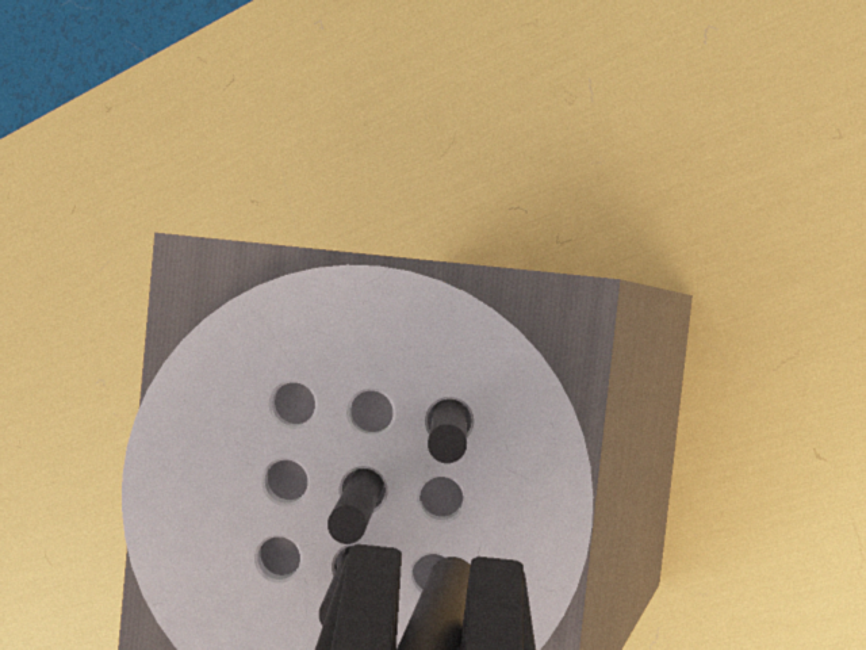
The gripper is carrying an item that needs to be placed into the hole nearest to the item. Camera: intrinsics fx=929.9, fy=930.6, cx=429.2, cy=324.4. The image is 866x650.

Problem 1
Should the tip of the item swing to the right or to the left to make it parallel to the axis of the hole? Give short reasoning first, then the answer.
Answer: Tip at x=453, y=579
20 mm back along its center line: x=430, y=642
If it were straight, that would be at x=451, y=645
The difference has a component of 20.2 px to the left
At about 10.42 px/mm, that's 20.2 / 10.42 = 1.9 mm
Its rear end leans asin(1.9 / 20) = 5° that way, so its tip points to the right
Answer: left
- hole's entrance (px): x=441, y=498
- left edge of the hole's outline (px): x=419, y=498
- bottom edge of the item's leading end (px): x=453, y=603
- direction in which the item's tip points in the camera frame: [0.13, -0.03, 0.99]
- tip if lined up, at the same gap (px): x=433, y=582
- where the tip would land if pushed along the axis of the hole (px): x=455, y=497
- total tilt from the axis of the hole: 6°
